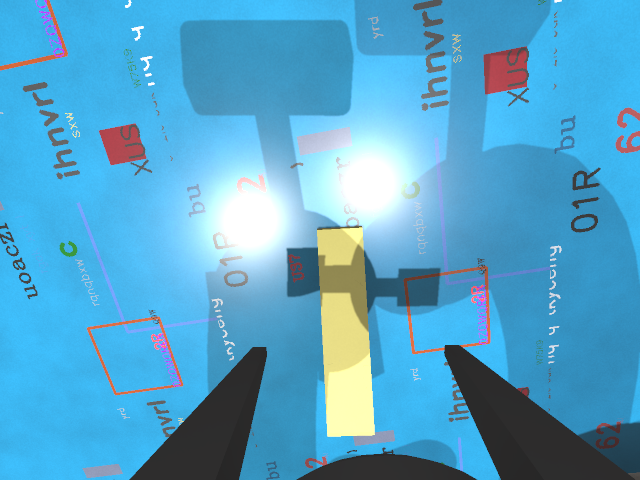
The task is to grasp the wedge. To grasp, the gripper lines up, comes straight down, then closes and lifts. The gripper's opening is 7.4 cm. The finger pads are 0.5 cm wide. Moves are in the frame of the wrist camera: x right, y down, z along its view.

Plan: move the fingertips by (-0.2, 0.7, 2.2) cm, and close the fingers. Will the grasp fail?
No

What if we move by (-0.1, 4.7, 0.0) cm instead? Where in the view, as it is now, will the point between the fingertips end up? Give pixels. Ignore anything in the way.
(353, 462)

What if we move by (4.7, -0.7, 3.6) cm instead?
(438, 315)

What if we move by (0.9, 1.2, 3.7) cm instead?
(363, 349)
